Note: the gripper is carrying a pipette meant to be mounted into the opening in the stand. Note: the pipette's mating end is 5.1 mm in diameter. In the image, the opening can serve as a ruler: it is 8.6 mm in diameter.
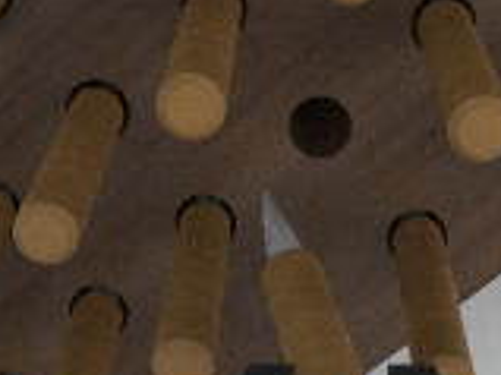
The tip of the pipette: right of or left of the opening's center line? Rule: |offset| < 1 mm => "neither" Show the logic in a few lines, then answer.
Leading end at (265, 194), opening at (320, 127)
Gap along the axis ≈ 12.7 mm
Pushed straight in, it lands at (267, 161)
Its miss has a component of 52.6 px left
Scale that way ≈ 7.43 px/mm
Offset = 52.6 / 7.43 = 7.1 mm
=> Left
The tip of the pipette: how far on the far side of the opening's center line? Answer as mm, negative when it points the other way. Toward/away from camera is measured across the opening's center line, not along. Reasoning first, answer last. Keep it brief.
Leading end at (265, 194), opening at (320, 127)
Gap along the axis ≈ 12.7 mm
Pushed straight in, it lands at (267, 161)
Its miss has a component of 34.5 px away from the camera
Scale that way ≈ 7.18 px/mm
Offset = 34.5 / 7.18 = 4.8 mm
=> 4.8
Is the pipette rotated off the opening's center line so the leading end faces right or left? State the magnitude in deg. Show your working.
Leading end at (265, 194)
30 mm back along its center line: (301, 302)
If it were straight, that would be at (259, 294)
The difference has a component of 42.3 px right
At about 9.22 px/mm, that's 42.3 / 9.22 = 4.6 mm
Its back end leans asin(4.6 / 30) = 9° that way, so its leading end points left
=> Left, 9°
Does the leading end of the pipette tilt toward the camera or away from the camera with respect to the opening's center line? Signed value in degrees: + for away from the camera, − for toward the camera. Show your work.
If it were straight, the pipette would be seen about 21° from end-on
It's seen about 24° from end-on
Its back end leans 24 - 21 = 3° away from the camera, so its leading end points toward the camera
=> -3
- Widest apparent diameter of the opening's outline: 64 px
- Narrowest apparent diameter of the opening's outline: 62 px
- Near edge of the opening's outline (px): (320, 96)
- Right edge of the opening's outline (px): (352, 128)
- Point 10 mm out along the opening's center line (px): (321, 152)
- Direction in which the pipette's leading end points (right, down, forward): [-0.17, -0.53, 0.83]
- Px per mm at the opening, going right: 7.5
